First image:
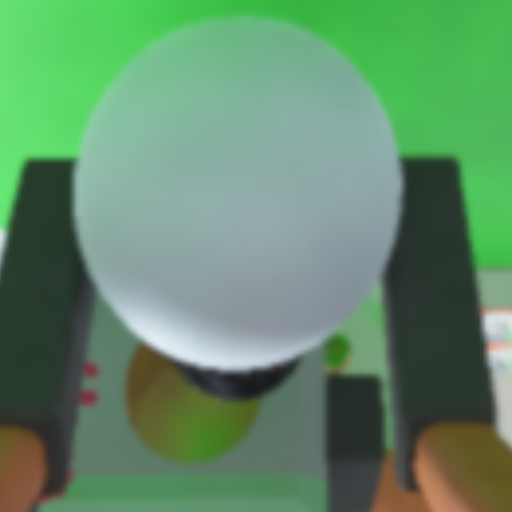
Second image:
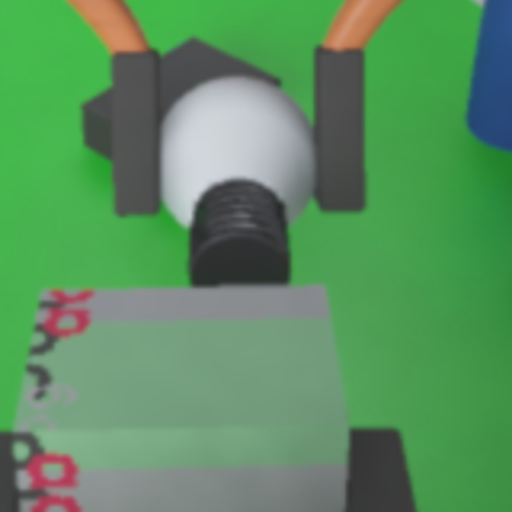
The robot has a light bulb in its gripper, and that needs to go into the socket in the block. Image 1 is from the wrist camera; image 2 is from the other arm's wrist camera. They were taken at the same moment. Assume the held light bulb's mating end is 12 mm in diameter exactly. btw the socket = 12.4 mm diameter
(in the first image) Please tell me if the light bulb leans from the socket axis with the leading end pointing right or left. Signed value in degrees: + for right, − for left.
-1

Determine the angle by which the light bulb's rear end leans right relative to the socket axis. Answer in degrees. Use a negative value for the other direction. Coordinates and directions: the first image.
1

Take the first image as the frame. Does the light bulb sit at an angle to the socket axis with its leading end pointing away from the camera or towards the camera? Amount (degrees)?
1° towards

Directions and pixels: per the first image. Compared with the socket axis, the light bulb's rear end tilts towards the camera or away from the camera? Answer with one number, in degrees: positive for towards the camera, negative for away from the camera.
-1
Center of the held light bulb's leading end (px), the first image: [238, 326]
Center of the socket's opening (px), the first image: [194, 384]
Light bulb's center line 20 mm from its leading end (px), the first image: [238, 220]
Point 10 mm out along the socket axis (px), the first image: [188, 345]
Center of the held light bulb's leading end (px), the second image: [239, 277]
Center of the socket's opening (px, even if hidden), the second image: [202, 364]
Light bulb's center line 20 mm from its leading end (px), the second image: [237, 182]
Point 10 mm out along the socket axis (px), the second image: [201, 300]
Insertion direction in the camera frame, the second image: [0.02, 0.39, -0.92]
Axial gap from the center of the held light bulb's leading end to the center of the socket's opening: 14.0 mm
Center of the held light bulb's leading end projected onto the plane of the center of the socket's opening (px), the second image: [245, 364]
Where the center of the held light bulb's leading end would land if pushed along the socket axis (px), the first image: [242, 383]

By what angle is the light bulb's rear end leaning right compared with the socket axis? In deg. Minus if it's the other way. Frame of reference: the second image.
1
